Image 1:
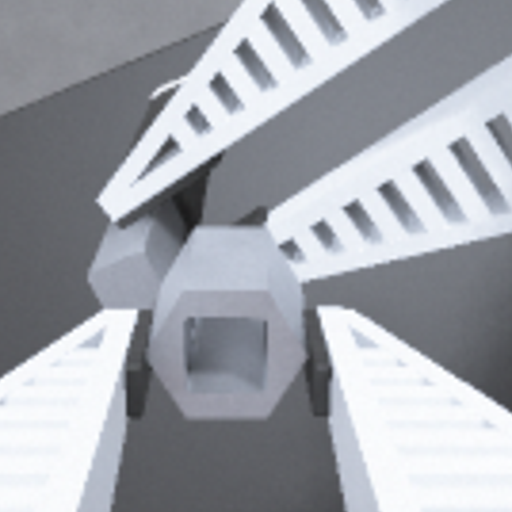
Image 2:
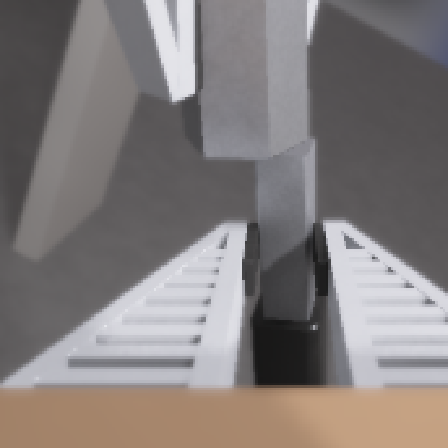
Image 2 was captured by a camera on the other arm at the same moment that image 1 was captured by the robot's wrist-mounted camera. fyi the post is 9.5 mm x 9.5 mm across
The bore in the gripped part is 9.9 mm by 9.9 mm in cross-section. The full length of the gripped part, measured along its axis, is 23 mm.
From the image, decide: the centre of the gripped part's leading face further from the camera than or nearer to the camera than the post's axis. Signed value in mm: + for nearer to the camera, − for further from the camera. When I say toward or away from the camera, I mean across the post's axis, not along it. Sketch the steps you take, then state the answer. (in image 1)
Image 1: leading end at [231, 284], post at [129, 290]
Image 2: leading end at [246, 139], post at [285, 145]
Let g be the gap along the axis, d the offset away from image 1's camera, and s the offset to the right in image 1
s ≈ 14.2 mm
In image 1 it looks -5.1 mm out along the axis: 0.4 g + 0.91 d - 0.11 s = -5.1
In image 2 it looks 1.0 mm out along the axis: 0.94 g + 0.26 d - 0.23 s = 1.0
Solving: g = 6.4 mm, d = -6.7 mm
So: 6.7
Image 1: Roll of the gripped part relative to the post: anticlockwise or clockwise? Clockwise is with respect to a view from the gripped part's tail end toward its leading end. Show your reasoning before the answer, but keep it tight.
Across its leading end, its midline runs from [165, 283] to [297, 284]
Matched to the post, that would run from [172, 309] to [291, 258]
So it's rolled about 25° clockwise
So: Clockwise
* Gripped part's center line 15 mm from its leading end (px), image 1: [228, 328]
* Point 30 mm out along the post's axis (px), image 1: [99, 384]
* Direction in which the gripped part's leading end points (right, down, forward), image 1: [0.05, -0.42, 0.90]
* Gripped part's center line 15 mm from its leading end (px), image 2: [241, 41]
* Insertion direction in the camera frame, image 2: [0.02, 0.88, 0.47]
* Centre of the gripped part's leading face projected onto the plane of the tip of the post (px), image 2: [248, 178]
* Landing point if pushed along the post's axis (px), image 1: [232, 267]
